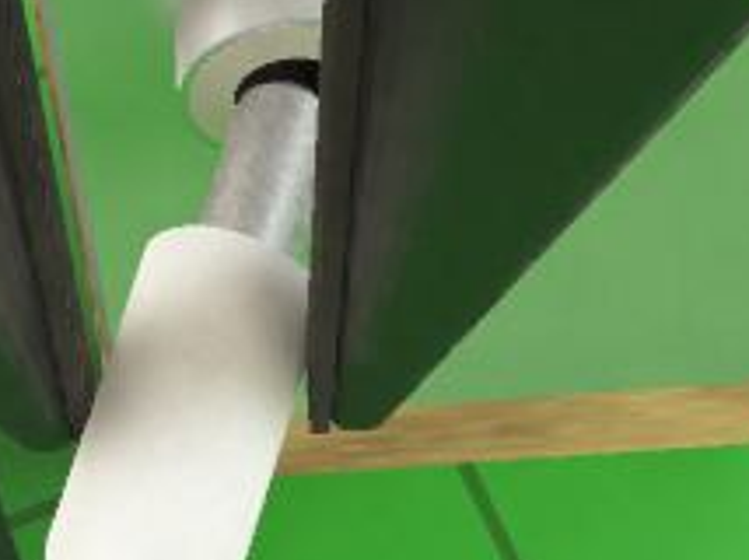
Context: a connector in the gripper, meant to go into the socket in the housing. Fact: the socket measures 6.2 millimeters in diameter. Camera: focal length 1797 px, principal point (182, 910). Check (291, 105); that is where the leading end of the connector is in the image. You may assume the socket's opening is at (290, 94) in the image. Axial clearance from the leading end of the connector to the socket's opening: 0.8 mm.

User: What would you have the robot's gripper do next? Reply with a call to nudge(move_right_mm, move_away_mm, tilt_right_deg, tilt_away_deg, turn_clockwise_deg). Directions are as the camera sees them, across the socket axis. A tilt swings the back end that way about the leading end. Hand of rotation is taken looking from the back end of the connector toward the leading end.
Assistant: nudge(0.0, 0.2, 20, 2, 0)
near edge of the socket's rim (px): (288, 57)
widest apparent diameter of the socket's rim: 114 px
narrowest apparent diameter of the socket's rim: 71 px
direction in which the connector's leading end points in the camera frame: [0.29, -0.94, 0.17]
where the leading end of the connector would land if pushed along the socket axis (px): (291, 92)
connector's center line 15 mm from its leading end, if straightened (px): (309, 360)
